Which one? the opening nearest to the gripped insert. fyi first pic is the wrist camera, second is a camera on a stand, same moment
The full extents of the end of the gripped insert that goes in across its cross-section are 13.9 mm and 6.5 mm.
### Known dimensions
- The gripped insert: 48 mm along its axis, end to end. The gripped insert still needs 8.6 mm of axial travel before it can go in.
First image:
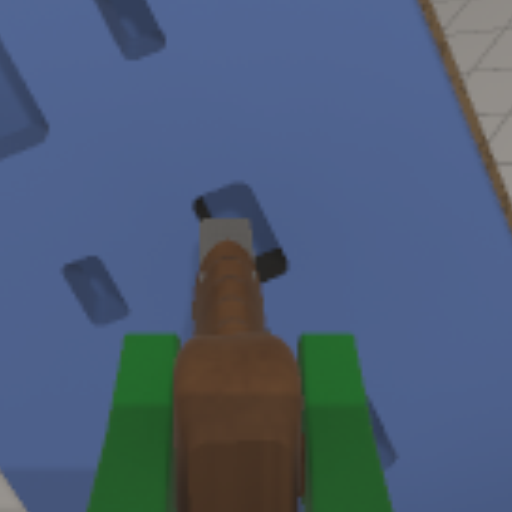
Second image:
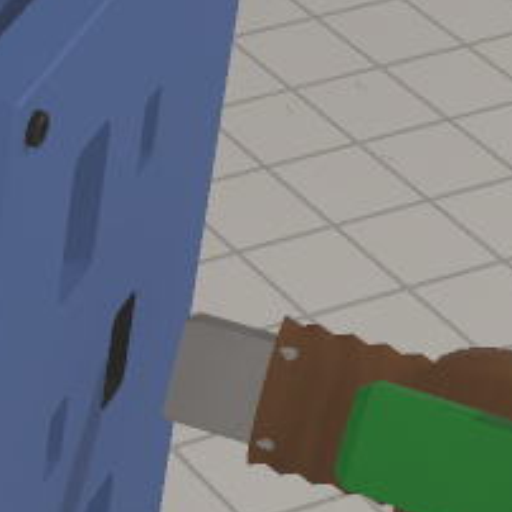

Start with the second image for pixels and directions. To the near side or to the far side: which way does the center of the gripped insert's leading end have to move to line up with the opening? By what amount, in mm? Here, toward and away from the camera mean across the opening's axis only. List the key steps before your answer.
The second image: tip at [179, 364], opening at [118, 350]
The first image: tip at [225, 262], opening at [241, 236]
Let g be the gap along the axis, d the offset away from the second image's camera, and s the offset downward in the second image
s ≈ -0.7 mm
In the second image it looks 7.8 mm out along the axis: 0.97 g + 0.23 d = 7.8
In the first image it looks -2.1 mm across the axis (right is positive): 0.97 d - 0.23 s = -2.1
Solving: g = 8.6 mm, d = -2.3 mm
=> Far side, 2.3 mm
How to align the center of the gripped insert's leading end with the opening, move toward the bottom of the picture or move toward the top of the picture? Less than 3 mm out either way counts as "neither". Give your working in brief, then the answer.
Tip at [179, 364], opening at [118, 350]
Gap along the axis ≈ 8.6 mm
Pushed straight in, it lands at [116, 343]
Its miss has a component of 5.7 px toward the top of the picture
Scale that way ≈ 7.63 px/mm
Offset = 5.7 / 7.63 = 0.7 mm
=> neither
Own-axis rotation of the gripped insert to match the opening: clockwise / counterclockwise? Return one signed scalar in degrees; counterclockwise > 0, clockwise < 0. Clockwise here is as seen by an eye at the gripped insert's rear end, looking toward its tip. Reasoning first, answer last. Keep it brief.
Across its tip, its midline runs from [167, 412] to [191, 315]
Matched to the opening, that would run from [172, 404] to [185, 323]
So it's rolled about 24° clockwise
=> 24
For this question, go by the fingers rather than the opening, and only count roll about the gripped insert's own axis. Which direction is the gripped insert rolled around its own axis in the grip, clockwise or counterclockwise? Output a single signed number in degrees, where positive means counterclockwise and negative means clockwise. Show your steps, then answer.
Across its tip, its midline runs from [167, 412] to [191, 315]
Square in the fingers, that would run from [167, 412] to [191, 315]
So it's rolled about 0°
=> 0
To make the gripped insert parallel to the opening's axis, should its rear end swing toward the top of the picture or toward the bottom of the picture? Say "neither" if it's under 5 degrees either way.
neither
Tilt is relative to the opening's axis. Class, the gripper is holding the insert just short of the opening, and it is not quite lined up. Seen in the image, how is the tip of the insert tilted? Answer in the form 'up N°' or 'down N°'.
down 2°
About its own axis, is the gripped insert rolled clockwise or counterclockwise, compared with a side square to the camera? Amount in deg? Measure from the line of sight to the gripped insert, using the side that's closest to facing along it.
Counterclockwise, 13 degrees
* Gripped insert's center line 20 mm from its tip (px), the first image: [230, 353]
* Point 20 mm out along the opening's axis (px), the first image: [241, 322]
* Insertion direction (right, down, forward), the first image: [0.01, -0.46, 0.89]
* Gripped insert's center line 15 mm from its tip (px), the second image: [292, 397]
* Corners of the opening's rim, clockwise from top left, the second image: [137, 285], [123, 381], [100, 415], [113, 318]
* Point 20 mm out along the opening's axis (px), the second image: [265, 398]
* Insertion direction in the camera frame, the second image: [-0.87, -0.28, 0.41]
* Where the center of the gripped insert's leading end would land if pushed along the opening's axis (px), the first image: [225, 228]
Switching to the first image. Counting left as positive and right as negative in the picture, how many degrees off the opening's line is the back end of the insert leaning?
-2°
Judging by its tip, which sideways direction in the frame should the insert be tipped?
Right
